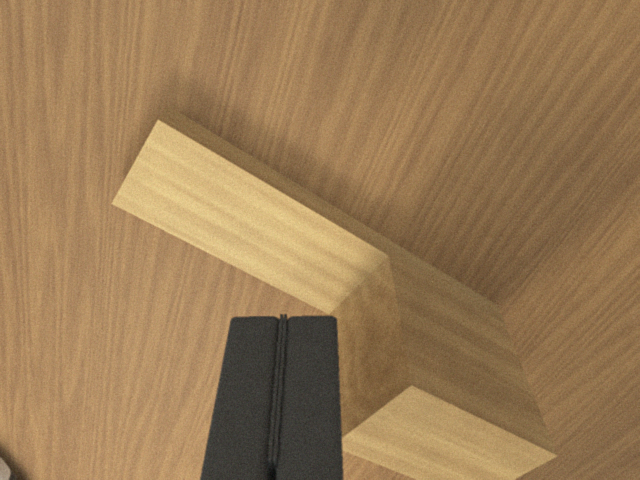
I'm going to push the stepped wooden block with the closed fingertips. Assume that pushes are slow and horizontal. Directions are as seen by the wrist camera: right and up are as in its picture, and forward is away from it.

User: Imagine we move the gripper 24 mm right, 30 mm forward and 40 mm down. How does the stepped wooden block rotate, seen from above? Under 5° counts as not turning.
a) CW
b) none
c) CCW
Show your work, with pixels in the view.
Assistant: The push goes from [285, 333] to [367, 442].
In the view, it goes mostly down.
The center of mass is at [395, 337]. Projected to the push's height, it's at [406, 408].
The push's line passes left of the center of mass.
Pushing down, left of the center of mass, turns it counterclockwise.
Answer: c

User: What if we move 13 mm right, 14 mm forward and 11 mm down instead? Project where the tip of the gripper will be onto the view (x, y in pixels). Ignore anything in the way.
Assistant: [334, 364]

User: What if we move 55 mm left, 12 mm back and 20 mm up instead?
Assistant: [46, 259]

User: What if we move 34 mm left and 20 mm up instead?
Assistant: [153, 256]

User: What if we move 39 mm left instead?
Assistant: [132, 333]

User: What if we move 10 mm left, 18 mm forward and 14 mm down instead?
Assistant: [256, 368]

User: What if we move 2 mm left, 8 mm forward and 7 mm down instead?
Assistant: [281, 354]
